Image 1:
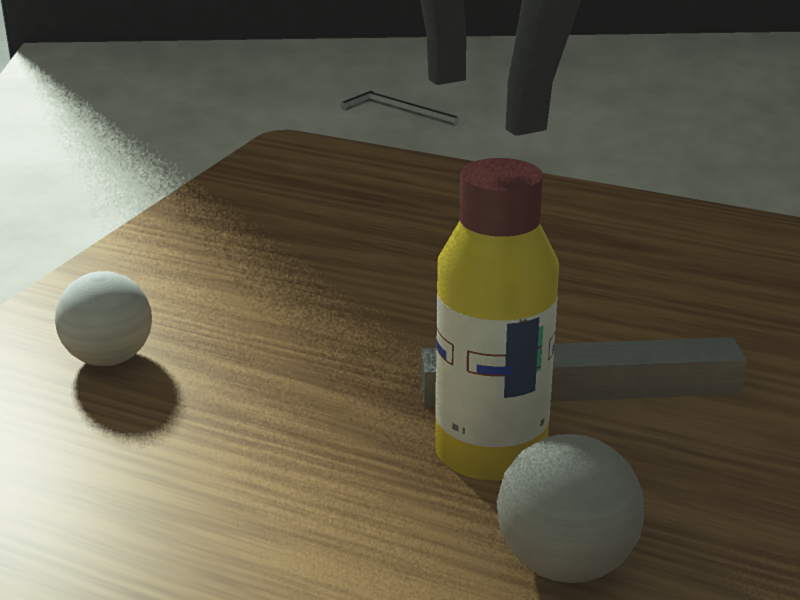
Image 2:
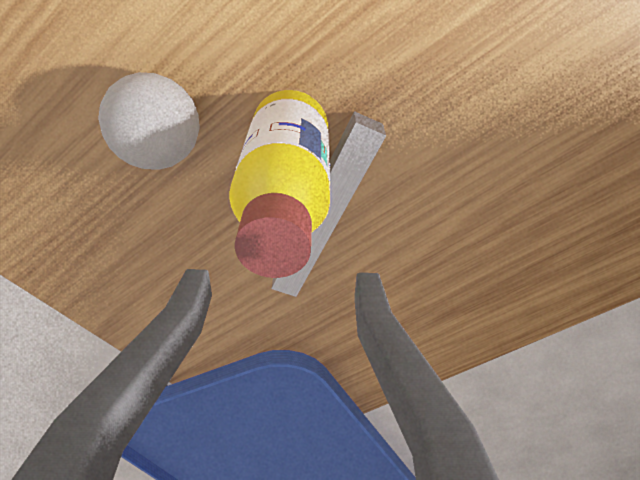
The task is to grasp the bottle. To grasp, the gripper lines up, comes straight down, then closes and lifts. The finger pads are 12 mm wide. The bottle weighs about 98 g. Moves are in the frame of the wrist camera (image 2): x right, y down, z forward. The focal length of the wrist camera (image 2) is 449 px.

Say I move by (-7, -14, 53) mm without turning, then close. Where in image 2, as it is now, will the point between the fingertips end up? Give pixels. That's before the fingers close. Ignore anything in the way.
(276, 240)

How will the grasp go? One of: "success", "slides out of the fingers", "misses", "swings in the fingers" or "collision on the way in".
slides out of the fingers
